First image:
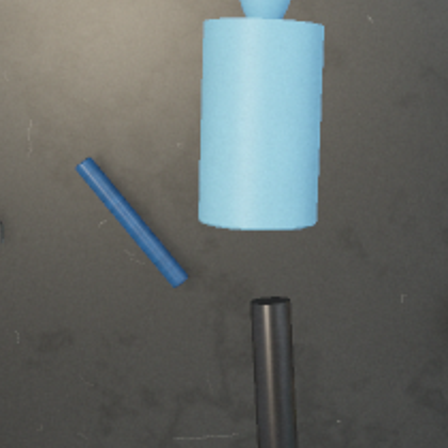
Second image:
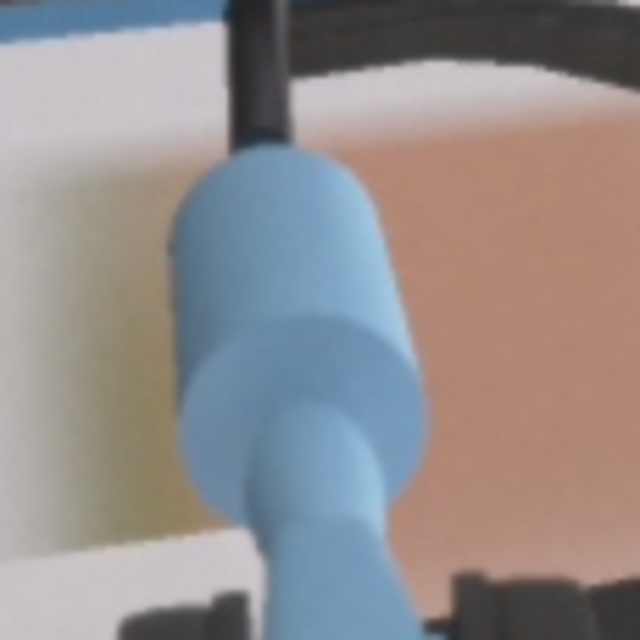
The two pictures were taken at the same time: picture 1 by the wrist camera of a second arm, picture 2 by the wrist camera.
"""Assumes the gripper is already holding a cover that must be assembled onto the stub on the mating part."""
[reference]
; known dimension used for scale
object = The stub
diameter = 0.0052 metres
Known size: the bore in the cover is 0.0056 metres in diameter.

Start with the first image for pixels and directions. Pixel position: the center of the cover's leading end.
[257, 221]
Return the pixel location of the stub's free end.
[270, 300]
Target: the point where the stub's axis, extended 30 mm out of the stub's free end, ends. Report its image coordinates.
[258, 65]
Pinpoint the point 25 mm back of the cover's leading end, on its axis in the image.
[264, 21]
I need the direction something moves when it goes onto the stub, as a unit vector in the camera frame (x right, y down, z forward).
[0.05, 1.00, 0.04]
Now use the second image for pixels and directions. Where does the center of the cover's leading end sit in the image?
[273, 241]
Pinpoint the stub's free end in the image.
[261, 157]
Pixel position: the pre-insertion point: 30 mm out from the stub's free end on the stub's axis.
[270, 397]
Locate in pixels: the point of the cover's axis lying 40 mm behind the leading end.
[327, 581]
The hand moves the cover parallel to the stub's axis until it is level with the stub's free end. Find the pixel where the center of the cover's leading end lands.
[270, 169]
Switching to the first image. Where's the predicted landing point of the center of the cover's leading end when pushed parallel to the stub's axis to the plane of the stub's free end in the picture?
[261, 302]
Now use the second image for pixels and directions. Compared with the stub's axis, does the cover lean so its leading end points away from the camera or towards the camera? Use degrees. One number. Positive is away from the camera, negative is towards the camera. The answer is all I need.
5
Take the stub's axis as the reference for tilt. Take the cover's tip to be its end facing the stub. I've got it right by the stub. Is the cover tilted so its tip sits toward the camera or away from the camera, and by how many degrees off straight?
Tip away from the camera, 5°
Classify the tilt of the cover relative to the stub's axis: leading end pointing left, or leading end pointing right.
Left
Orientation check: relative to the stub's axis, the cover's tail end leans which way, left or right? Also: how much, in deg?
Right, 3°
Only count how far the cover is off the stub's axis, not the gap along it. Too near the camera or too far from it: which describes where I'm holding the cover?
Too far from it.
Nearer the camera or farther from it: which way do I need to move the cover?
Nearer the camera.
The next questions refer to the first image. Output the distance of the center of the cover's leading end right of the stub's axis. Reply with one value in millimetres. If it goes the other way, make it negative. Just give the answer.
-1.1
